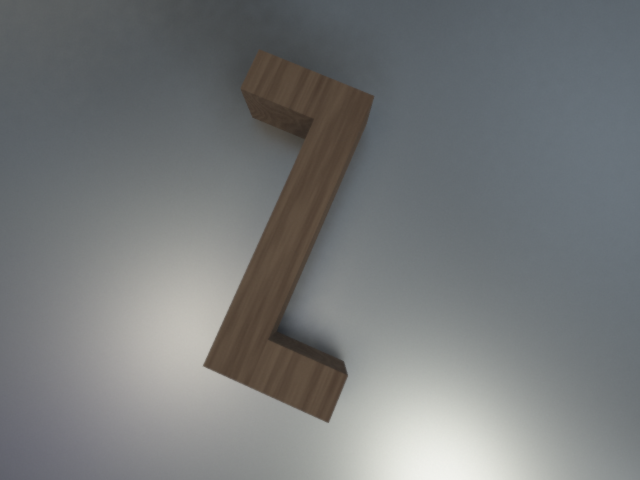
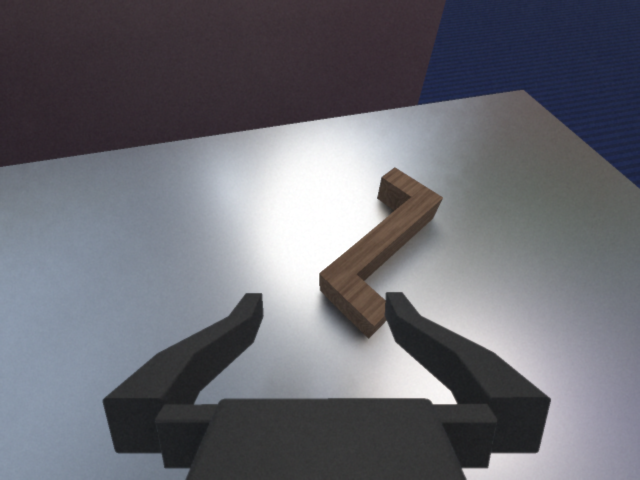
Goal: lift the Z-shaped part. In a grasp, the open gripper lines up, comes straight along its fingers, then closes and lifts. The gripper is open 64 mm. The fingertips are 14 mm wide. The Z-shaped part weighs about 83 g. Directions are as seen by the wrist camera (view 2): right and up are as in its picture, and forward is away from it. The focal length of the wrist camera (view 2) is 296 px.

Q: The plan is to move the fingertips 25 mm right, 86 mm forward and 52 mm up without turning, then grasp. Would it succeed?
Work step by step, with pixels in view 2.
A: Open fingertips: (313, 217) and (392, 217)
Their height above the table: 49 mm
Way in: clear.
Between the pads: nothing. They close 17 mm to the side of it.
Answer: No

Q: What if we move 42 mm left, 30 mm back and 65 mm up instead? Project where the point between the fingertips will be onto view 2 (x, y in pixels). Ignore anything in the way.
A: (224, 166)

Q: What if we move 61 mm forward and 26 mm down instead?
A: (322, 322)

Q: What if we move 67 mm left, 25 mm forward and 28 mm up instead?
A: (213, 249)

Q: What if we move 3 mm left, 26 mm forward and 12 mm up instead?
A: (318, 276)

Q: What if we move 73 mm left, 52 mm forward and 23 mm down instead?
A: (218, 320)

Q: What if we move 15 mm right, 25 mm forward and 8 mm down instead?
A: (347, 308)

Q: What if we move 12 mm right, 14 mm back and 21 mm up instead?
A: (349, 267)

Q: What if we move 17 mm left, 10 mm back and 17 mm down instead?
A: (289, 343)
